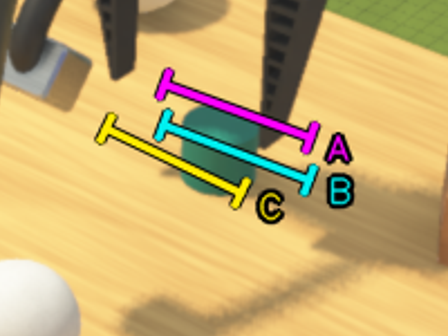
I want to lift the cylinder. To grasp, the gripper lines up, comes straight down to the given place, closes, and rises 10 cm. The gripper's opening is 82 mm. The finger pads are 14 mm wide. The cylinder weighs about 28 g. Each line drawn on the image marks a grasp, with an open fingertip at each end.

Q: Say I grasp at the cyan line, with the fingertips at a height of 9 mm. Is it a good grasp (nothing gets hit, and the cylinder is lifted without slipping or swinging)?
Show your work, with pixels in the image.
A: Open fingertips: (163, 125) and (309, 180)
Way in: clear.
The fingers overlap it by 21 mm from their tips.
Width at the pads: 36 mm
Once gripped, the pads press on it about 5° from head-on.
Weight: about 28 g
Center of mass: (219, 149), 10 mm horizontally from the middle of where it's gripped
The pads can hold that.
Answer: Yes.
